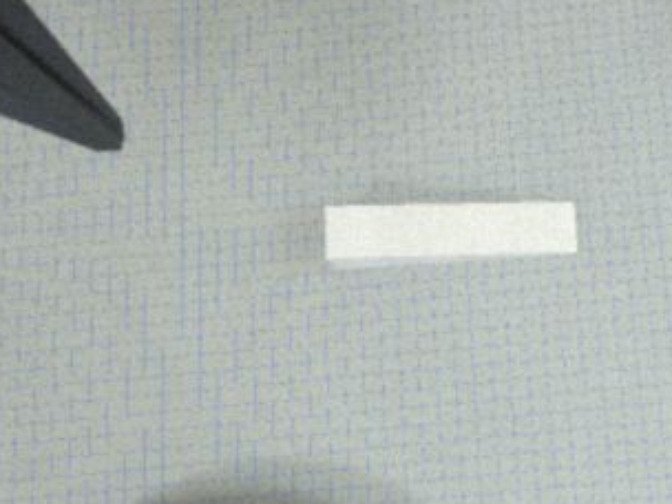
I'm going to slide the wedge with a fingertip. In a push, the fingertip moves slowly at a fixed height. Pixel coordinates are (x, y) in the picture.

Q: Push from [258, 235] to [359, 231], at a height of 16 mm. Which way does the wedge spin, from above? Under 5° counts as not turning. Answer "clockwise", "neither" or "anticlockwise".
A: neither
